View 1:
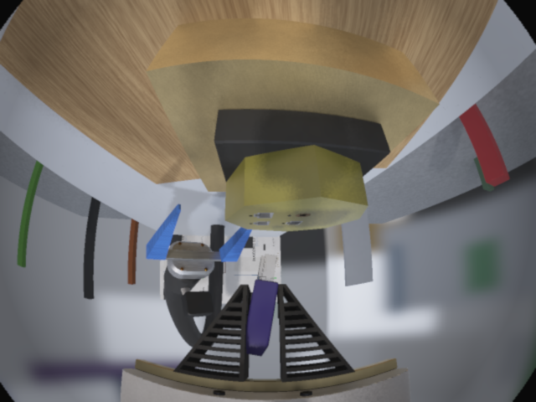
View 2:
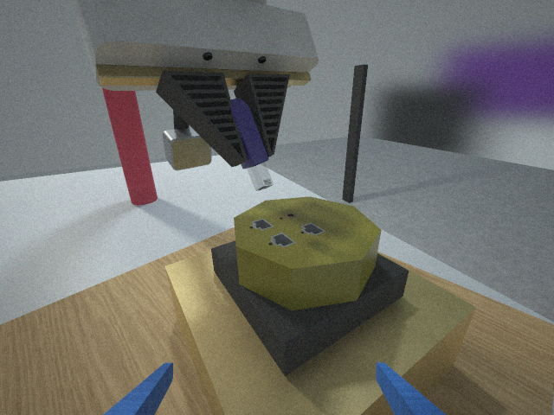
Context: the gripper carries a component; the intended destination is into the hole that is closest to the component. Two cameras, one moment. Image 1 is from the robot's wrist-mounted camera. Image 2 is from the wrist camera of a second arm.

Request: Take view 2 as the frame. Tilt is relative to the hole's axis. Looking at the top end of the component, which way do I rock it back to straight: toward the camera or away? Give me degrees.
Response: Toward the camera, 11°
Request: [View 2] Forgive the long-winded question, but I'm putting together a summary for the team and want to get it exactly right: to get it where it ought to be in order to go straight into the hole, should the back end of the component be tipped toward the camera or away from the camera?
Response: Toward
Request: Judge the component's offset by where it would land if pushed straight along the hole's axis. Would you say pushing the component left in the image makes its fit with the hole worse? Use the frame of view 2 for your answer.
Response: No
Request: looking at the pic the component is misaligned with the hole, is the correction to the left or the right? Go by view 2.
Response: to the left
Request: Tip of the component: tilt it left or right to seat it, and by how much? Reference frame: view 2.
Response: Left by 19°
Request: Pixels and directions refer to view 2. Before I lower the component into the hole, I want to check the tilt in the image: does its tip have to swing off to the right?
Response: No
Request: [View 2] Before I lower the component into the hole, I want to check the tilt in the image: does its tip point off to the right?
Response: Yes
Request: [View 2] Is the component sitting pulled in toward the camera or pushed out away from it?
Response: Pushed out away from the camera, 1.7 mm.
